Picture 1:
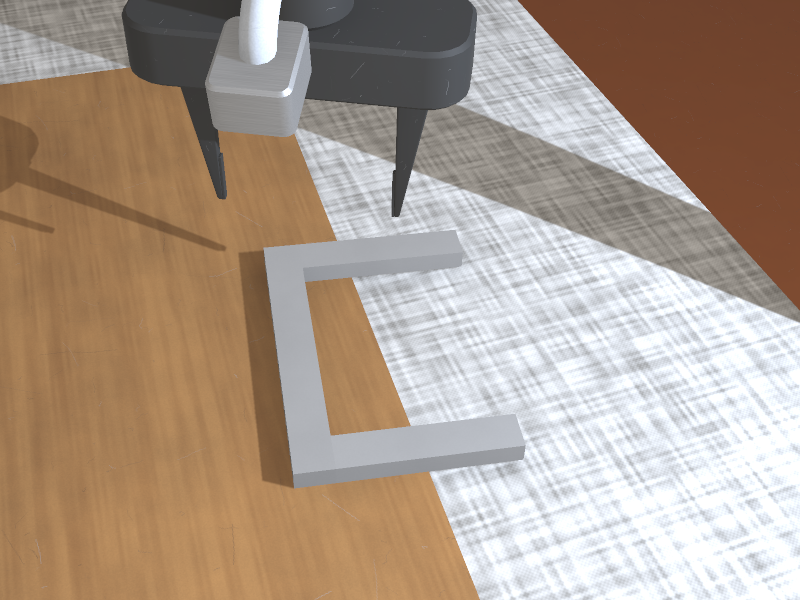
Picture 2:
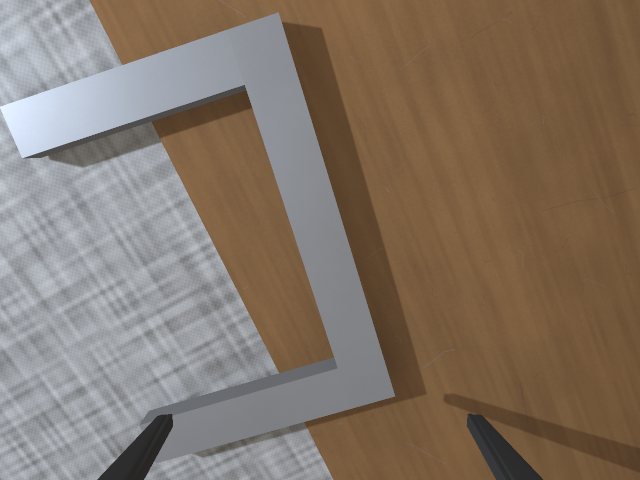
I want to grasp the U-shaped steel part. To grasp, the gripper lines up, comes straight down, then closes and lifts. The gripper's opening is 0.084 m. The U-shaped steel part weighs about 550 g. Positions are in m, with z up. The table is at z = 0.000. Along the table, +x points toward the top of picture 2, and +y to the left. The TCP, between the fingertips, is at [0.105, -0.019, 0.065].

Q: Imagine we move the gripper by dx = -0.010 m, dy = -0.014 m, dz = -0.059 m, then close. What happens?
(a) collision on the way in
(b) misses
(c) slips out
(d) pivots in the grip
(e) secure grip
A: d
